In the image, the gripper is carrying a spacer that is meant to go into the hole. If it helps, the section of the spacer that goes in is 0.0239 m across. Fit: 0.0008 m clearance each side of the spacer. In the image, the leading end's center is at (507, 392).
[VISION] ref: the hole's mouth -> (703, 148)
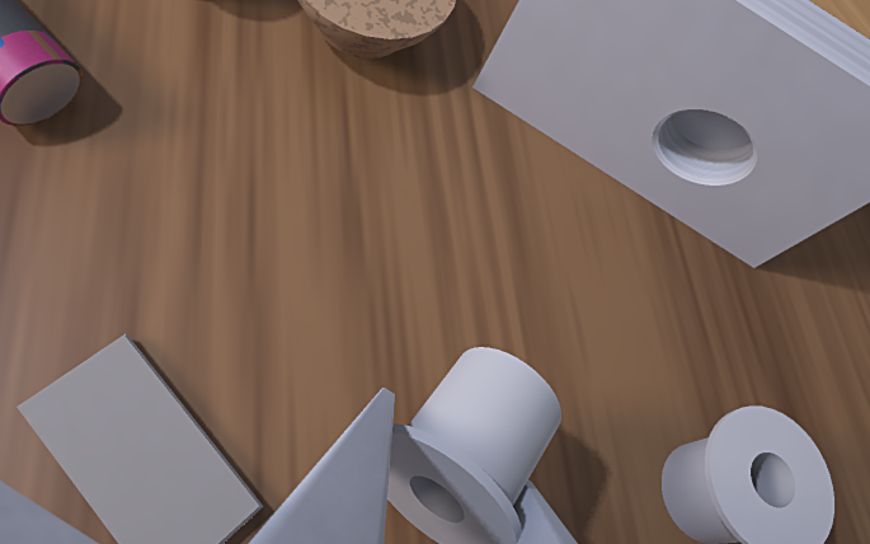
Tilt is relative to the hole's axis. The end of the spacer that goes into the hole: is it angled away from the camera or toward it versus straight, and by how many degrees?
Away from the camera, 12°

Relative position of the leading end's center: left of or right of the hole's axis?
left

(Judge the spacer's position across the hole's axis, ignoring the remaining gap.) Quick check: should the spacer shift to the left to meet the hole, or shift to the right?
It should shift to the right.

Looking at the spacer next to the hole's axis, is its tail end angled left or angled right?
left

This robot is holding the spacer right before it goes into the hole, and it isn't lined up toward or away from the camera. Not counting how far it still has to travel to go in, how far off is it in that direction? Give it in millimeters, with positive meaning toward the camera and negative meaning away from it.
+7.0 mm

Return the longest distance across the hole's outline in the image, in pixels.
97 px

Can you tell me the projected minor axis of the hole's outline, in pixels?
66 px

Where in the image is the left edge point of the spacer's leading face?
(458, 362)

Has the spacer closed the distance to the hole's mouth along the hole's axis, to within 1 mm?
no

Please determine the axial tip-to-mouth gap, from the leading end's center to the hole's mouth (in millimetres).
90.9 mm

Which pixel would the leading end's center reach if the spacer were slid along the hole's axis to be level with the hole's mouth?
(644, 107)
